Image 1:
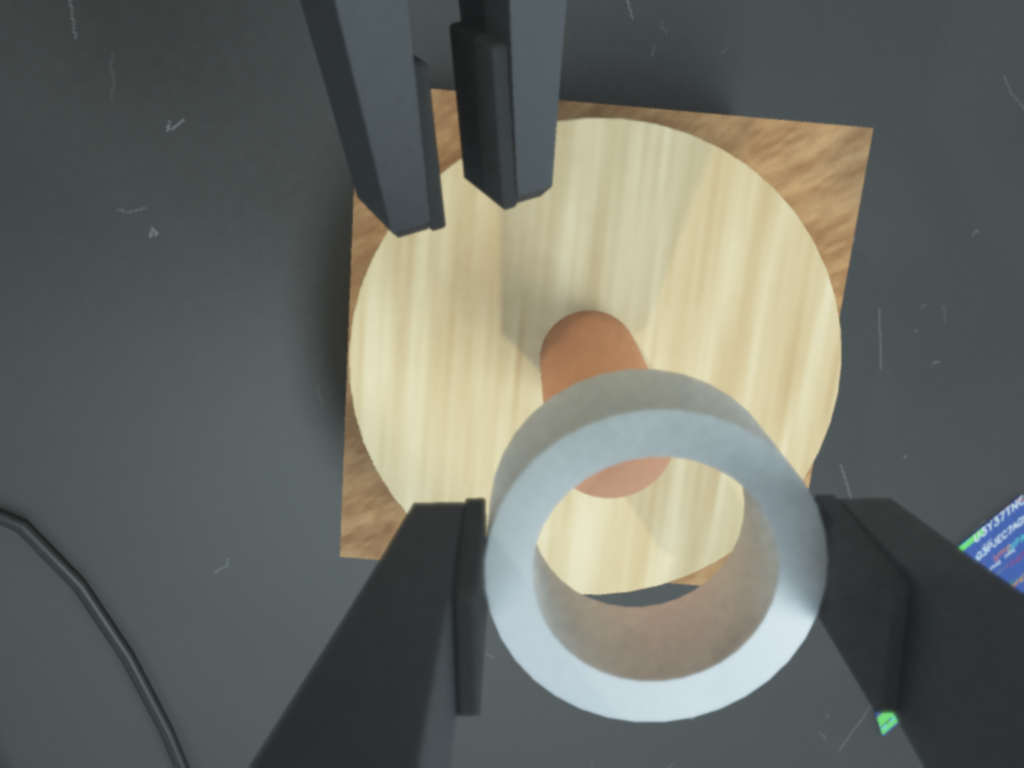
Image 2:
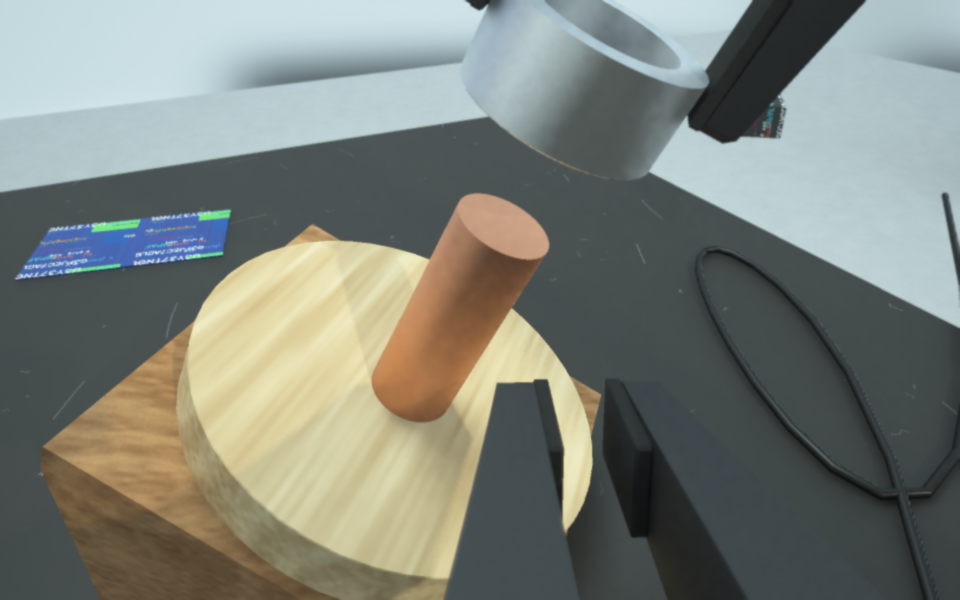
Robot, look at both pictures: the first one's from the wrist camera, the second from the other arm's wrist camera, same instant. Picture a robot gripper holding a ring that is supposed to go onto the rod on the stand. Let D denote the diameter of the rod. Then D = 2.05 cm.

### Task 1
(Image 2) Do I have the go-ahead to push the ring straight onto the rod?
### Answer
Yes. It's lined up and straight, so slide it straight on.
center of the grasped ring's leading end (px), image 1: [637, 511]
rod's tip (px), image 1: [610, 438]
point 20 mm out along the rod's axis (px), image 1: [623, 484]
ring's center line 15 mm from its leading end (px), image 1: [651, 560]
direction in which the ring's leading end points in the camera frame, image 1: [0.00, -0.27, 0.96]
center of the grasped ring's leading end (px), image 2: [557, 115]
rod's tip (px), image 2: [504, 225]
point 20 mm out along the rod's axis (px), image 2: [551, 142]
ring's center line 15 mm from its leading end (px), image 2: [598, 40]
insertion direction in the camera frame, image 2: [-0.42, 0.71, 0.57]
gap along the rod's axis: 24.4 mm
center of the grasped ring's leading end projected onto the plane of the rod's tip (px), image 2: [499, 217]
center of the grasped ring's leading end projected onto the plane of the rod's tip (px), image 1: [619, 450]
